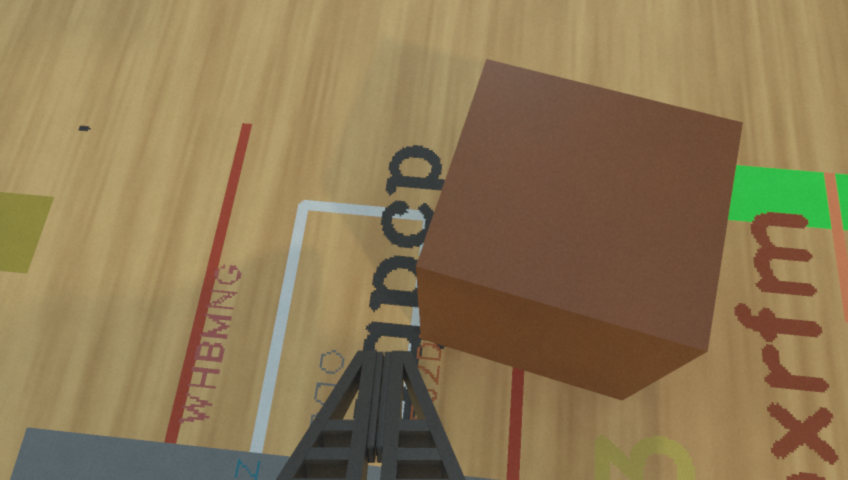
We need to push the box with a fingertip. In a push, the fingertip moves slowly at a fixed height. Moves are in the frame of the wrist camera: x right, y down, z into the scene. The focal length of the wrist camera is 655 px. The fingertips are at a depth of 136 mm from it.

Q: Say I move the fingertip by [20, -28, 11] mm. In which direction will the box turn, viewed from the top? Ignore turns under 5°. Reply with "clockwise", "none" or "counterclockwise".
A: clockwise
